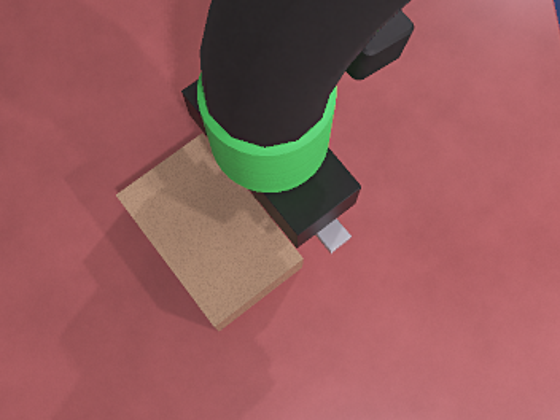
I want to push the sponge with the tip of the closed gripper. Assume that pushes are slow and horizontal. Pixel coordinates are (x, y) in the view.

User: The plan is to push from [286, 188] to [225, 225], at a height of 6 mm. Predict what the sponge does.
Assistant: It slides along with almost no turn.
